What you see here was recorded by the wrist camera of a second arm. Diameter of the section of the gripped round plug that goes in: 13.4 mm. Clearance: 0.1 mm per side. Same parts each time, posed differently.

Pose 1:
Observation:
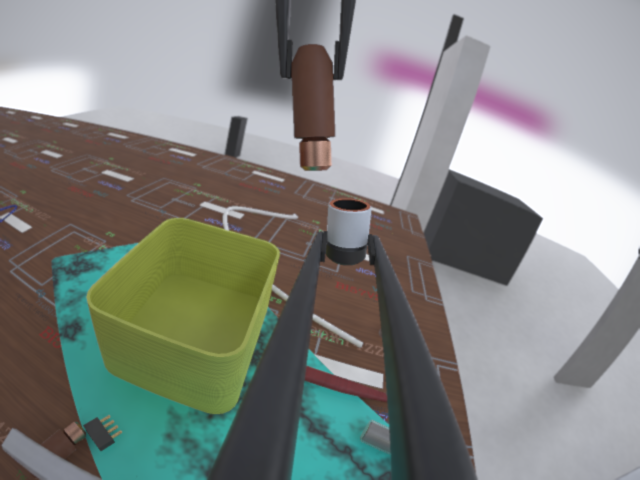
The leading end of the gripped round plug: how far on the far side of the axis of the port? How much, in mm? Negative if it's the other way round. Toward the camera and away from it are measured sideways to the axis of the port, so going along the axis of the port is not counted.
10

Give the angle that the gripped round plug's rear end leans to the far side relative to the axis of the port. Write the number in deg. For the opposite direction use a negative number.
10

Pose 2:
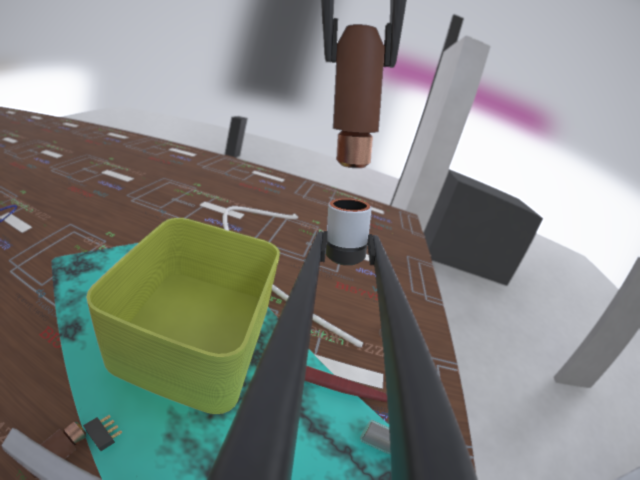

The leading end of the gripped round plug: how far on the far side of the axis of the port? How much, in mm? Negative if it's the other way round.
0

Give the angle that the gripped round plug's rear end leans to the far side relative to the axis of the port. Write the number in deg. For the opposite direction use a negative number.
0

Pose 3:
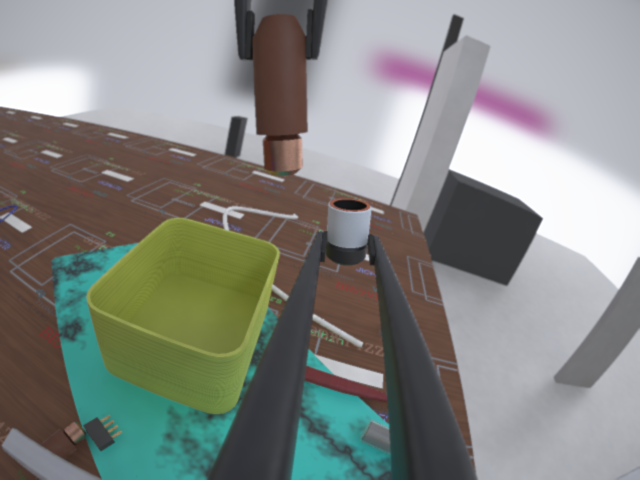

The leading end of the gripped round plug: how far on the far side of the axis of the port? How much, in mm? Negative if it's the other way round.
-13

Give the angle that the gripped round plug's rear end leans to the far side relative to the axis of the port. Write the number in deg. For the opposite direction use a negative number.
0

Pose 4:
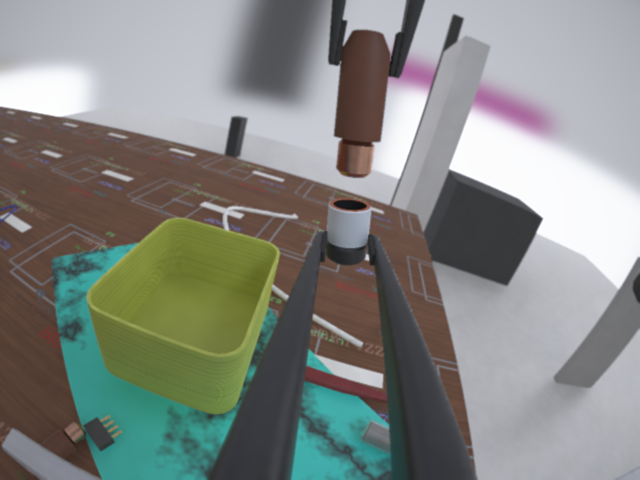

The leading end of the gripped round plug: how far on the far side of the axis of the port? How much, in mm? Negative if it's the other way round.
-4

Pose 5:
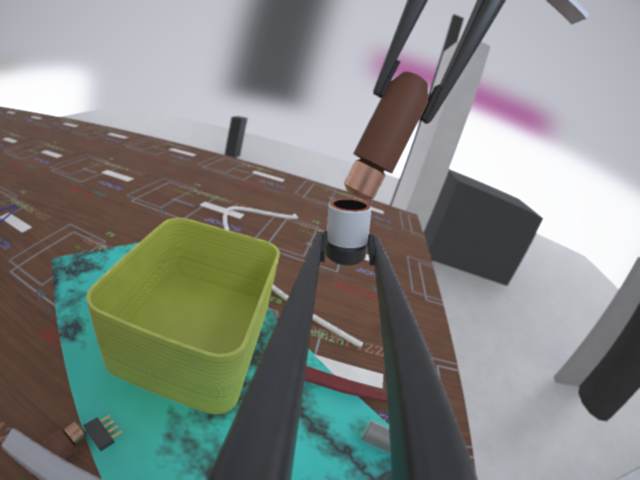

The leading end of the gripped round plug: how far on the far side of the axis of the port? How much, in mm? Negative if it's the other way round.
-1

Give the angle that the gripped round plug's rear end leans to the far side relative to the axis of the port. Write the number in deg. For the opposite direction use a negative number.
14

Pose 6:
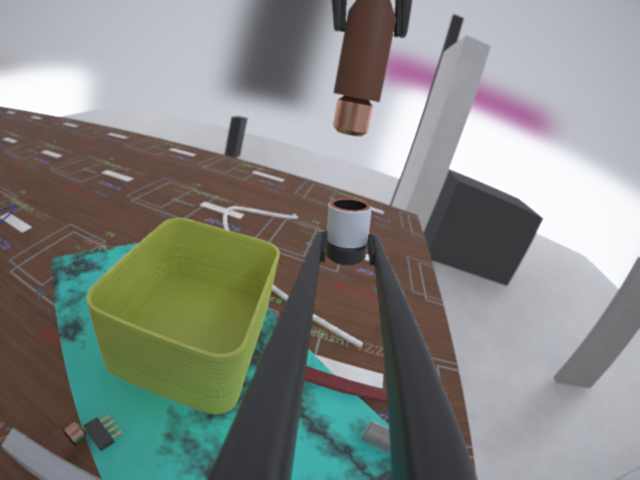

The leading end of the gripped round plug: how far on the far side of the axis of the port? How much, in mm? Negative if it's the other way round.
0

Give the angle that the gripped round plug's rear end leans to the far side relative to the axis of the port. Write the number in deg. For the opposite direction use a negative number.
-1

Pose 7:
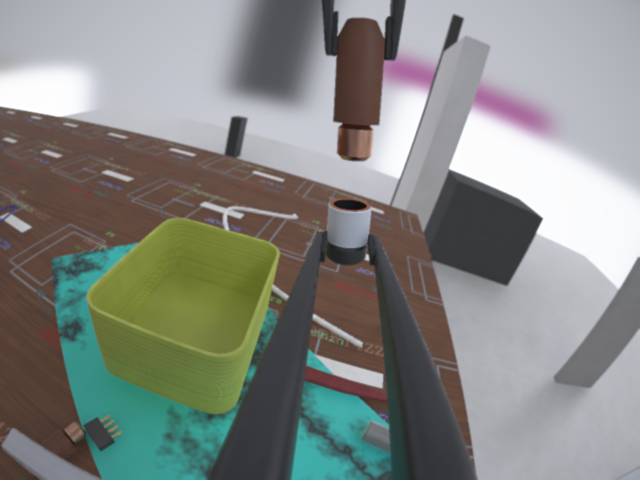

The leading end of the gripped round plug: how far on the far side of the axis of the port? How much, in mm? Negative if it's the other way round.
0

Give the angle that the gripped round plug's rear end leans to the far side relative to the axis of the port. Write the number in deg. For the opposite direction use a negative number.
0

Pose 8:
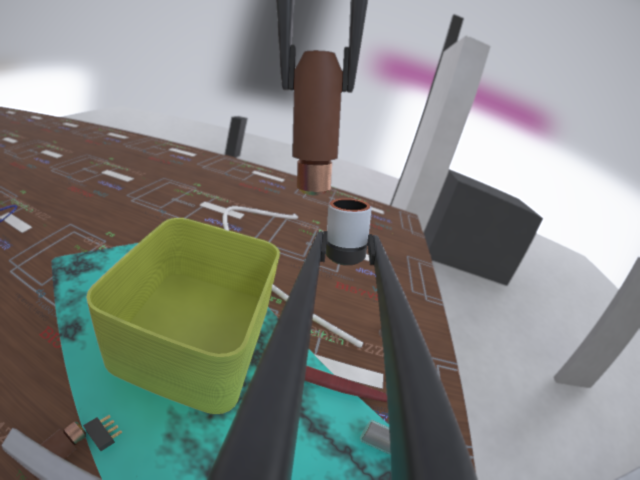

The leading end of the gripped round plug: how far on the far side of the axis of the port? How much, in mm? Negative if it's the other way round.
-1

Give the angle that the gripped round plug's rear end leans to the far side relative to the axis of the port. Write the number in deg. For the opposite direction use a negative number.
0
